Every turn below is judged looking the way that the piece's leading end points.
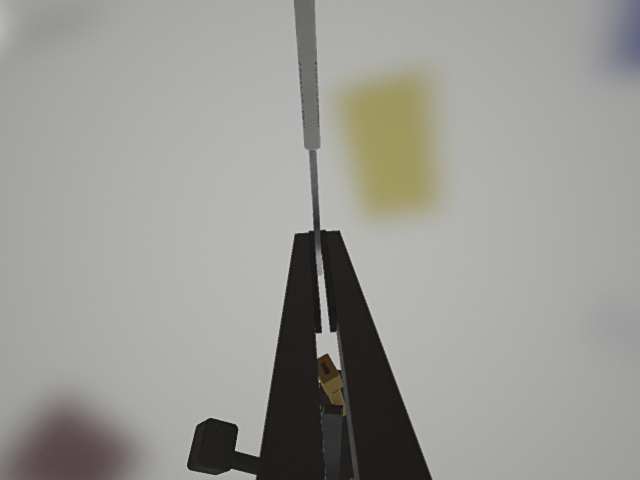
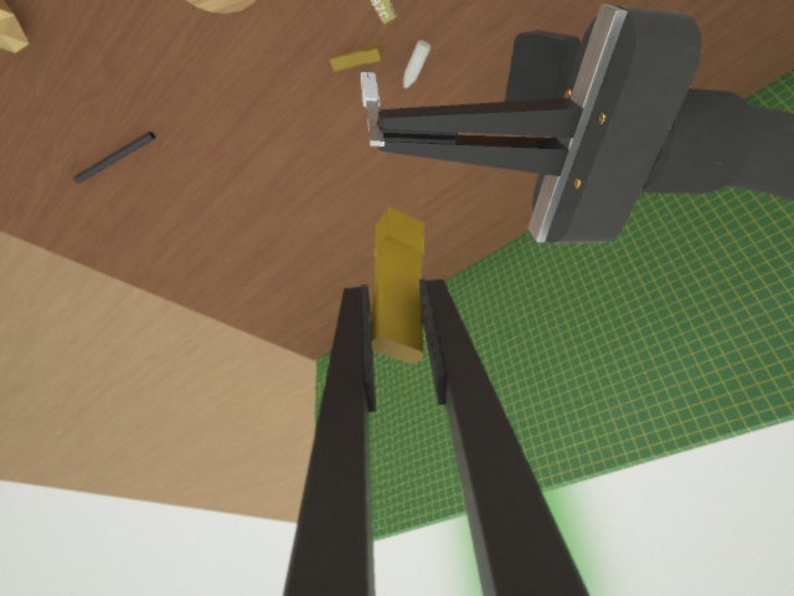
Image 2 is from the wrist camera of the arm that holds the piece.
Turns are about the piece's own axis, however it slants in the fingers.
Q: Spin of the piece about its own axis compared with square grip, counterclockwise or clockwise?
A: clockwise
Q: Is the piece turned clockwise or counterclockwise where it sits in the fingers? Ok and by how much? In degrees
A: 32° clockwise
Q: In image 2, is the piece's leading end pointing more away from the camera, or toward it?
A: away
